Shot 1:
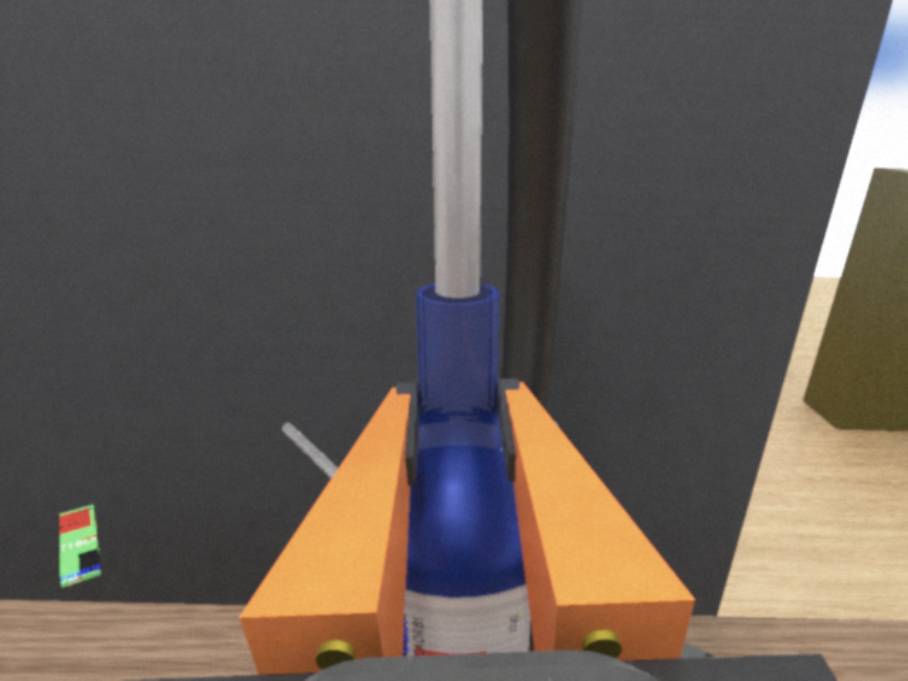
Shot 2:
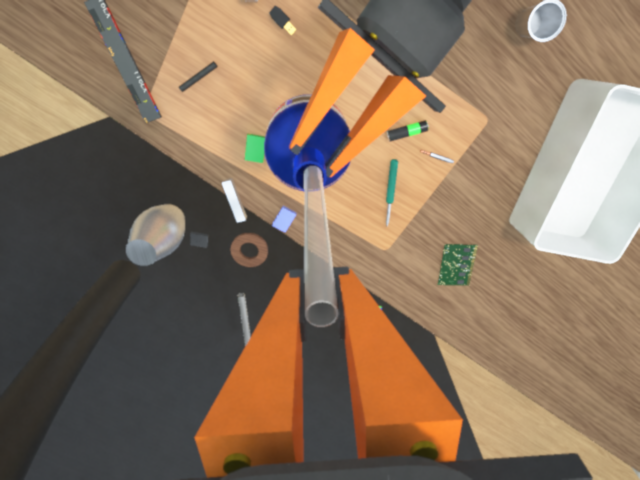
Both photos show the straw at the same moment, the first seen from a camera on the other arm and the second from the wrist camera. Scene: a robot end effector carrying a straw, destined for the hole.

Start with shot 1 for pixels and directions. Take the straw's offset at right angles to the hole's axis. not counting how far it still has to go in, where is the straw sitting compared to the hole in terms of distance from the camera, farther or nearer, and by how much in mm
nearer, 3.0 mm
